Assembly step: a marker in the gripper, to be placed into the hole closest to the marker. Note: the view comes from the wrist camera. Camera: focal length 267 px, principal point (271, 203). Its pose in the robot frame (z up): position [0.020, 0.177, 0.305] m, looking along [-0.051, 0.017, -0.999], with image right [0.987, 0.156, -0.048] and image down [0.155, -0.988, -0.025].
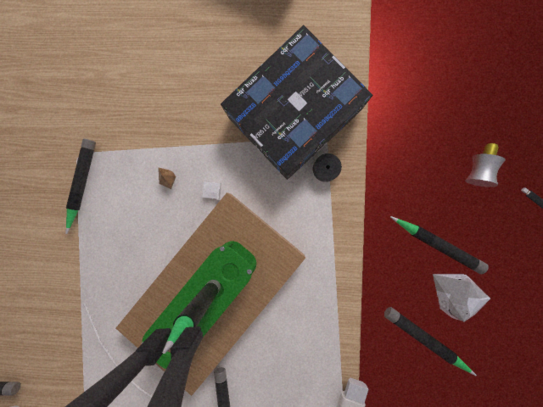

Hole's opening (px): (214, 290)
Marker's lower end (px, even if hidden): (213, 286)
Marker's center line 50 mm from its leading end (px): (198, 306)
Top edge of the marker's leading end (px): (213, 280)
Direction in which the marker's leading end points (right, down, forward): [-0.01, 0.03, 1.00]
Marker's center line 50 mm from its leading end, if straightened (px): (194, 306)
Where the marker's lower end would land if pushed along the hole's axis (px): (213, 286)

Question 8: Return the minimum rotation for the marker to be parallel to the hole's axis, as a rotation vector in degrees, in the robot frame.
[1, -3, 0]

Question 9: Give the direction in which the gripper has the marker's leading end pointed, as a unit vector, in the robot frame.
[-0.05, -0.01, -1.00]

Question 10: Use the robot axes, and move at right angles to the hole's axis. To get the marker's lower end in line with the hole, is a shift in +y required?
No

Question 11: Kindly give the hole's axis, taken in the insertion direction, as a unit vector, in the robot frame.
[0.00, 0.00, -1.00]

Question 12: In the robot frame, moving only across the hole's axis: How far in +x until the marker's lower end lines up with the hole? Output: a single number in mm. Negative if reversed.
1.6

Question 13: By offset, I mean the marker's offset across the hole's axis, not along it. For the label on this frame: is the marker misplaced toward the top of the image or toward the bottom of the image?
Top

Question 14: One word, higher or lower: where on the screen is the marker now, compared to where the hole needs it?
higher

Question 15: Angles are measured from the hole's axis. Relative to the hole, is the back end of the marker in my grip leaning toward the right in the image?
Yes
